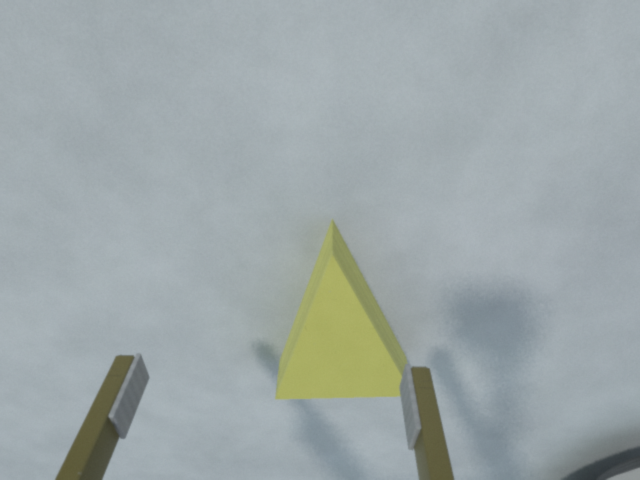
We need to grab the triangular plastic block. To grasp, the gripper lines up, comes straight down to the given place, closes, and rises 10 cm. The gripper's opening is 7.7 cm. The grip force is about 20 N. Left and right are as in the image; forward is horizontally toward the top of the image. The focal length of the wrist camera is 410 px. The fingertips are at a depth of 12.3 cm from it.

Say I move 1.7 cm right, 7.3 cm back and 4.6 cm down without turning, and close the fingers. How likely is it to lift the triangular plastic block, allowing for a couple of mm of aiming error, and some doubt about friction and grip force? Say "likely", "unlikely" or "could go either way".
could go either way
